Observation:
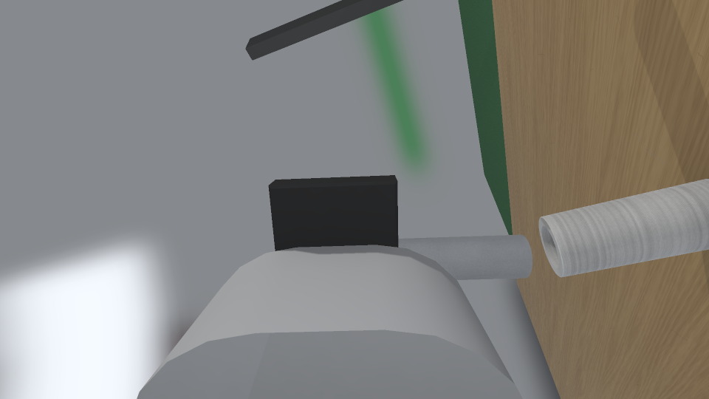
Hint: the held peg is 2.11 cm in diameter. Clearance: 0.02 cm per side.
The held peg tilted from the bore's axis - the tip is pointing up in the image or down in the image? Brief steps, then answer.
Tip at (522, 256)
30 mm back along its center line: (461, 258)
If it were straight, that would be at (460, 268)
The difference has a component of 10.5 px up in the image
At about 2.05 px/mm, that's 10.5 / 2.05 = 5.1 mm
Its back end leans asin(5.1 / 30) = 10° that way, so its tip points down in the image
Final answer: Down
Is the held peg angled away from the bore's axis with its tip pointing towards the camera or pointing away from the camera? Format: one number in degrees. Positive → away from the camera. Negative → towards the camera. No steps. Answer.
15
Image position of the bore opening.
(549, 246)
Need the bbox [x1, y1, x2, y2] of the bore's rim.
[541, 225, 558, 268]
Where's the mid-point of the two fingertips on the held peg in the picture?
(356, 255)
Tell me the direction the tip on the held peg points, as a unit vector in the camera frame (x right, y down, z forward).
[1.00, -0.04, -0.03]
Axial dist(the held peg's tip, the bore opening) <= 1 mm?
No
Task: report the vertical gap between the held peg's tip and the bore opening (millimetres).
14.2 mm
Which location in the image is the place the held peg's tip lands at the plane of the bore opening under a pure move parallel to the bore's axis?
(553, 249)
